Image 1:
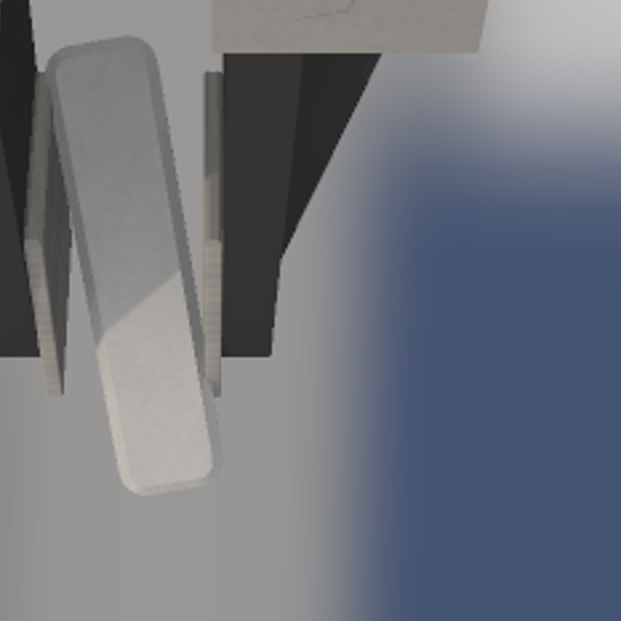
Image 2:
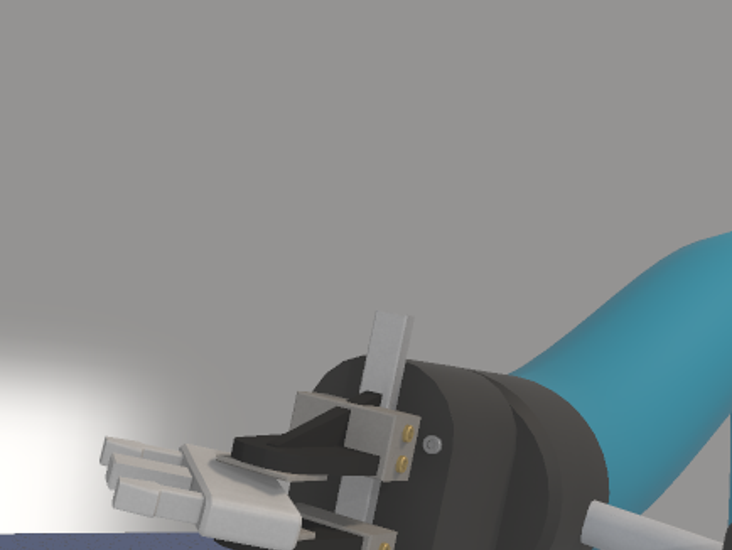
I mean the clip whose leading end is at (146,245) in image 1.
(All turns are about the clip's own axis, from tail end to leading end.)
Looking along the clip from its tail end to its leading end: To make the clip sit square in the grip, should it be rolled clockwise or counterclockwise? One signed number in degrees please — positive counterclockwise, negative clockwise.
-10

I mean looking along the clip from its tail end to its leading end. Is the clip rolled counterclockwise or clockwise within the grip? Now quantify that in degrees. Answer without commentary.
Counterclockwise, 10°

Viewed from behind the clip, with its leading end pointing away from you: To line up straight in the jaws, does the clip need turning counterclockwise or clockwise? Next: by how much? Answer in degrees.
Clockwise, 10°

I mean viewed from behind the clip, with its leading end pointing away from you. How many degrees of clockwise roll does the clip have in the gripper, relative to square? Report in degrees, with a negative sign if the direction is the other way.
-10
